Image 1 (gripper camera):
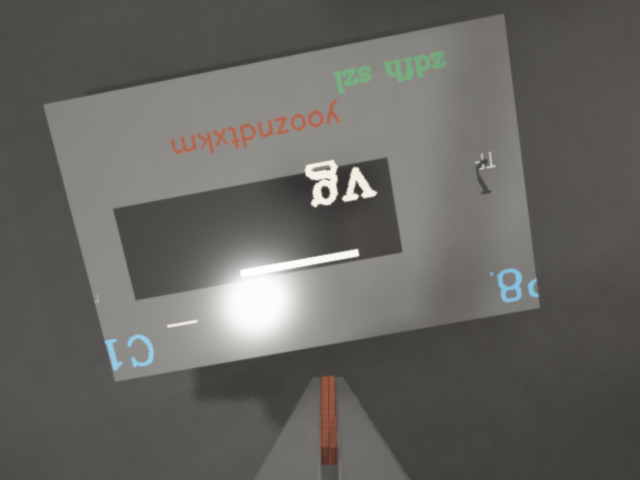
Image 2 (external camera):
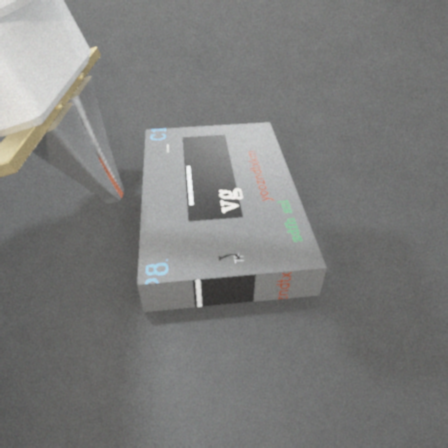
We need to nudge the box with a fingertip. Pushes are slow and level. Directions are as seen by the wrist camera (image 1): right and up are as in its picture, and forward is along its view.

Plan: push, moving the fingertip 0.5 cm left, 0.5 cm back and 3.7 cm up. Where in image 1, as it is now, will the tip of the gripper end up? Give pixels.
(315, 286)

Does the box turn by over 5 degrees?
No.

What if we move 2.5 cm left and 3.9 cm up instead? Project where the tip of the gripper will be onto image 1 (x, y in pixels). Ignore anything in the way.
(261, 280)

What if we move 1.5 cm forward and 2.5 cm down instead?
(327, 432)

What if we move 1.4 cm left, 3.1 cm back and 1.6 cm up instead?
(283, 367)
